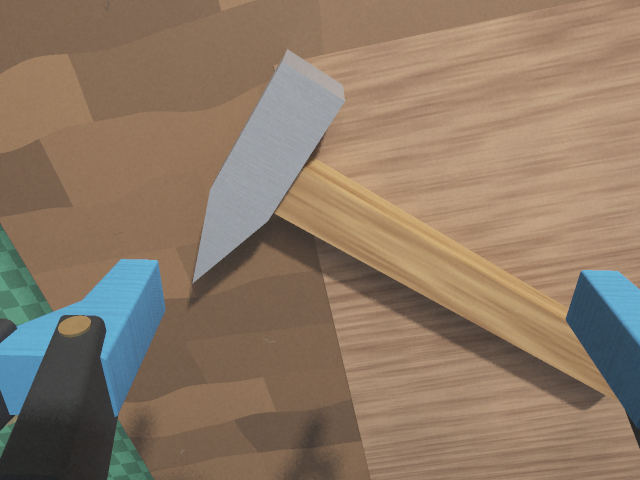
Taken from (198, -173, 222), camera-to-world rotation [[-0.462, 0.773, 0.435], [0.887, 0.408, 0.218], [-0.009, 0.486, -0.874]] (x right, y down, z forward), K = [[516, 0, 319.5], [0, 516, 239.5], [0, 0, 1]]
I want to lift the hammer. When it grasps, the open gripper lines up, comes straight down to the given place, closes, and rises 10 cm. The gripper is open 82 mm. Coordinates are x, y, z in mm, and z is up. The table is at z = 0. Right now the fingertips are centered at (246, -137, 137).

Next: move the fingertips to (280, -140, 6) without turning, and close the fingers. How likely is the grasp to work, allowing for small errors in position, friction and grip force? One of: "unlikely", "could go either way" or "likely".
likely

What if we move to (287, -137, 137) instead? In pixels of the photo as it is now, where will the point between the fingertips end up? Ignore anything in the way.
(280, 417)

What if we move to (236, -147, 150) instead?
(354, 271)

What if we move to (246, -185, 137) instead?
(137, 189)
